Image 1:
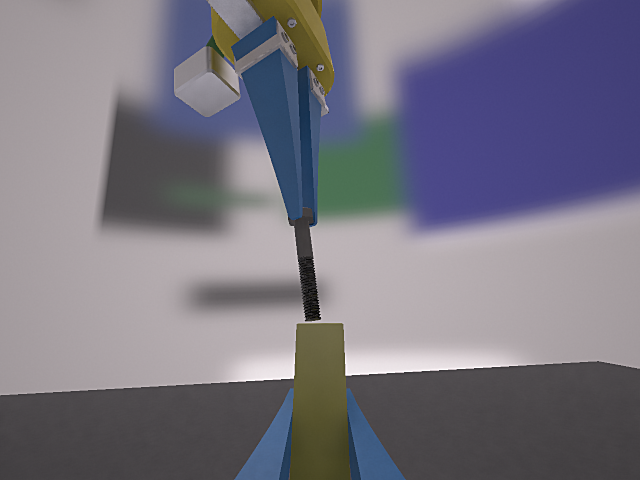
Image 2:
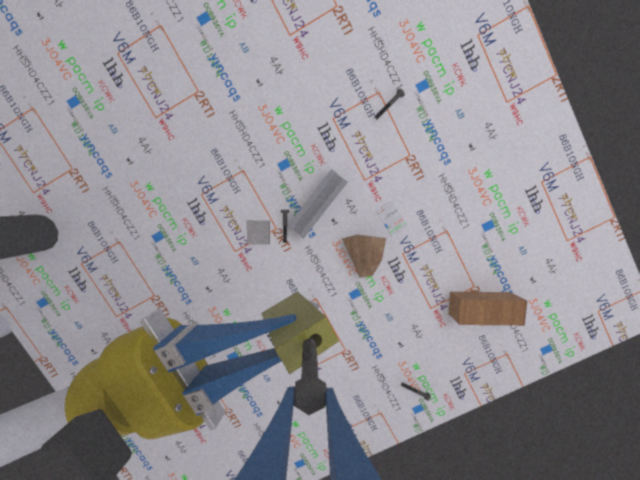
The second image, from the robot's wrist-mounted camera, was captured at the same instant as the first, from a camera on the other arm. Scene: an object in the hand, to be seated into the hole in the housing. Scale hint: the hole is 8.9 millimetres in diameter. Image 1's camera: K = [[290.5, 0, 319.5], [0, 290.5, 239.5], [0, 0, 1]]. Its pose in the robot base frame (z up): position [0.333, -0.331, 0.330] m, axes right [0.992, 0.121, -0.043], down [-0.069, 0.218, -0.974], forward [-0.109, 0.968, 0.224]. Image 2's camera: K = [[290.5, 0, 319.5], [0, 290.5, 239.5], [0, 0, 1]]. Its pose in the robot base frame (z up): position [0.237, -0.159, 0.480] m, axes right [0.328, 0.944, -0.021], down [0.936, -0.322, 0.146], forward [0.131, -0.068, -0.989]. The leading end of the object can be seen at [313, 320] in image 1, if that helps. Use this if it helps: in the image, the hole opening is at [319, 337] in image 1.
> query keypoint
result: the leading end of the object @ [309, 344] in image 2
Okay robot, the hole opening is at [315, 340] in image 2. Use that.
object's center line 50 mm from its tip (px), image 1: [301, 220]
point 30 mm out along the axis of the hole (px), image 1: [319, 277]
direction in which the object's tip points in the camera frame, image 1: [0.13, 0.93, -0.33]
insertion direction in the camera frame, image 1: [0.00, 0.84, -0.54]
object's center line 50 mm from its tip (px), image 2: [310, 391]
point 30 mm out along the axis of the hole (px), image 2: [332, 362]
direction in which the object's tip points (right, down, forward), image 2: [-0.04, -0.02, 1.00]
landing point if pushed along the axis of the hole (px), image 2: [306, 340]
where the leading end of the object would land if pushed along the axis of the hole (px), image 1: [312, 334]

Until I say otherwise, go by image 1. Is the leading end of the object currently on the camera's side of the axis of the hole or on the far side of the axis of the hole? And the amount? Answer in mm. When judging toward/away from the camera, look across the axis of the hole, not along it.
camera's side, 4.4 mm

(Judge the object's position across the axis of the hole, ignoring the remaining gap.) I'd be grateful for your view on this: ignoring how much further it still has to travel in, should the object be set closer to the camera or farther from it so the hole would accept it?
farther

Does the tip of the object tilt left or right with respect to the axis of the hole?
right

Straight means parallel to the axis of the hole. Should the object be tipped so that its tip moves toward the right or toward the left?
Its tip should move toward the left.

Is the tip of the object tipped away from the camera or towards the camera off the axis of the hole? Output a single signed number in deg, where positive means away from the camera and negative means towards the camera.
13

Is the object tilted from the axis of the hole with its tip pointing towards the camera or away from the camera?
away

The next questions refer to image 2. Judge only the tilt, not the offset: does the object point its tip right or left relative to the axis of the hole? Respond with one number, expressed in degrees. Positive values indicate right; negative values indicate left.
15

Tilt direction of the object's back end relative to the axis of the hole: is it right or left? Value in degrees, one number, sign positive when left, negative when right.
15
